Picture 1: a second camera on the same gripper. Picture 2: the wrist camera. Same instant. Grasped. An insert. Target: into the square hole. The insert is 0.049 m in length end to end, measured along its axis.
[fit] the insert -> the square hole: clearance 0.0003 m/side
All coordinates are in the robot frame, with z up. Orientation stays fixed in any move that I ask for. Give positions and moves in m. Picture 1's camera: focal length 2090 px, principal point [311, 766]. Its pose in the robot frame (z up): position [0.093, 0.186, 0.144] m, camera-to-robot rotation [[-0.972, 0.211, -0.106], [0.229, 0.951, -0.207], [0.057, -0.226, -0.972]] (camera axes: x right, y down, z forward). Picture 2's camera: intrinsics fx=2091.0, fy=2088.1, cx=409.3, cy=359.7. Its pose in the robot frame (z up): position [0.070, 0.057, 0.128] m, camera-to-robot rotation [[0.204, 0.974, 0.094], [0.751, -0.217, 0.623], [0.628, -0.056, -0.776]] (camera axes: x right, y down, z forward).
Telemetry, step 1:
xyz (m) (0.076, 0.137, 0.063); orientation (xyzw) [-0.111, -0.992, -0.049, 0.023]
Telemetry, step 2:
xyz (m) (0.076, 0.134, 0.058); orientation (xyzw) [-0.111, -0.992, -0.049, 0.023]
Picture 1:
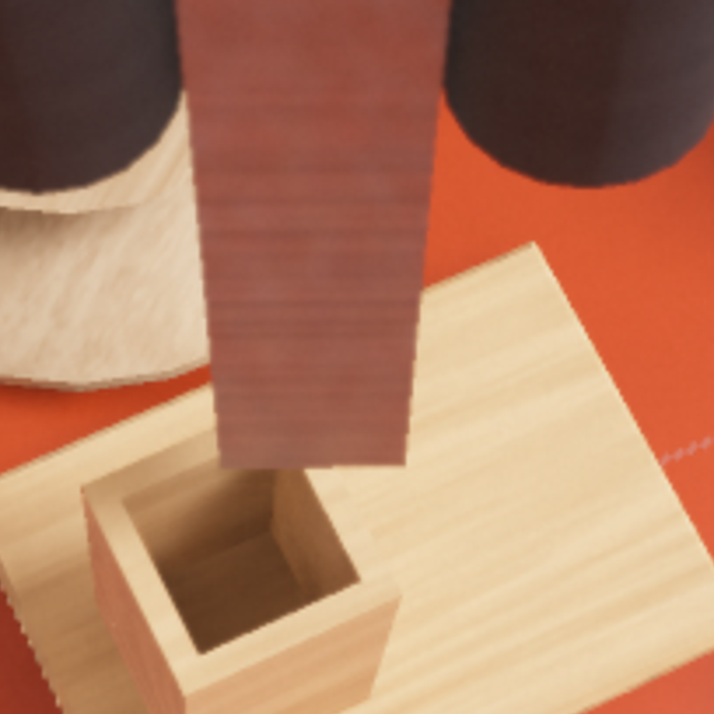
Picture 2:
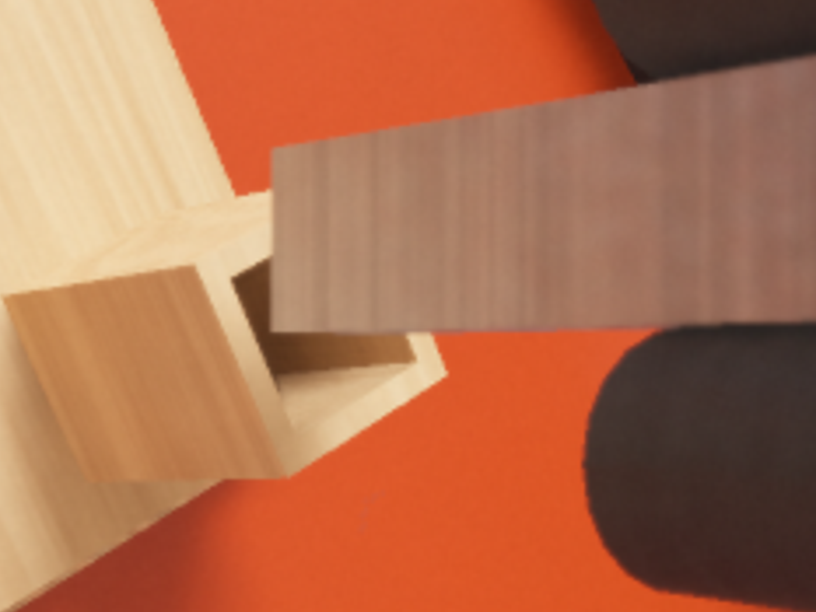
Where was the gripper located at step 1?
(0.076, 0.137, 0.063)
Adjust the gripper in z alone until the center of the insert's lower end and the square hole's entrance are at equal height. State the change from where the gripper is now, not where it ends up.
(0.000, 0.000, -0.011)
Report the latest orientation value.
[-0.111, -0.992, -0.049, 0.023]
